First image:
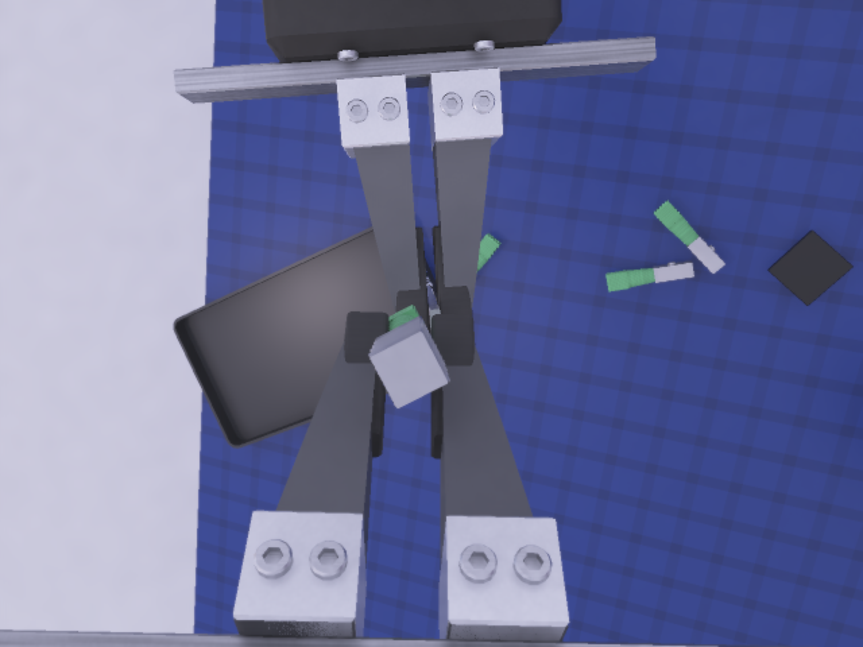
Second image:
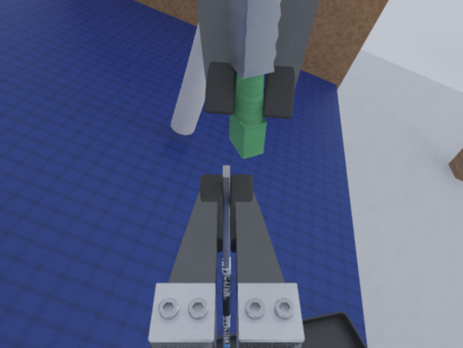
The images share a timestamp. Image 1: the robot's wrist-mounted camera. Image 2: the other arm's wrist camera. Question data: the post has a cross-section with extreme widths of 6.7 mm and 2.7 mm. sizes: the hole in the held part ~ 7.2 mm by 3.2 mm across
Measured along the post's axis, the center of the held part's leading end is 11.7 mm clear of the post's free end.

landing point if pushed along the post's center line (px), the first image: x=409, y=325
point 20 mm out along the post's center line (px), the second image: x=226, y=127
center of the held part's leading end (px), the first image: x=410, y=333
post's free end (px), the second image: x=226, y=171
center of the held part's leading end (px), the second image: x=245, y=145
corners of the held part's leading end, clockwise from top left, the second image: x=228, y=138, x=248, y=132, x=263, y=153, x=242, y=159
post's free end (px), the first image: x=435, y=322
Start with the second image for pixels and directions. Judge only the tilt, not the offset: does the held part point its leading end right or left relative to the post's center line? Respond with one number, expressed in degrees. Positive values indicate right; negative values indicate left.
-1
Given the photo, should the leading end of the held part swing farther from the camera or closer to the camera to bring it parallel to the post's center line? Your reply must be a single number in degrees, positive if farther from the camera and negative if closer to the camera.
-4
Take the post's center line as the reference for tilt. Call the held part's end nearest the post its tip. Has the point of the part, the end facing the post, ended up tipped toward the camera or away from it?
Away from it
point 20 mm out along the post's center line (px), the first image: x=440, y=335
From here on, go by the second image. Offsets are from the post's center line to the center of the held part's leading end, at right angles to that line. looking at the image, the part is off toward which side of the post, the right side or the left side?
the right side
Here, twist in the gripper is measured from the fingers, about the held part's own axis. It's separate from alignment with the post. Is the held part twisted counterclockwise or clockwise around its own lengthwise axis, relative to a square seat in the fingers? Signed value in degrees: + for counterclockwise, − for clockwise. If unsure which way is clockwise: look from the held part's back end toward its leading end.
29
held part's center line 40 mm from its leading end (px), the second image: x=252, y=38
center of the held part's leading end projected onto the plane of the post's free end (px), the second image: x=244, y=170
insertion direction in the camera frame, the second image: [0.00, 0.74, 0.67]
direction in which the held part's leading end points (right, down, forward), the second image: [-0.01, 0.69, 0.72]
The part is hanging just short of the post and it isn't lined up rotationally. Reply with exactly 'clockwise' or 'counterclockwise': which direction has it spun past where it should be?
counterclockwise
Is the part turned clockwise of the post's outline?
No.
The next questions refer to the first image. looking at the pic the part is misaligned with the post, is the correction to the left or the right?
to the right
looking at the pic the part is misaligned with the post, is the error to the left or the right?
to the left
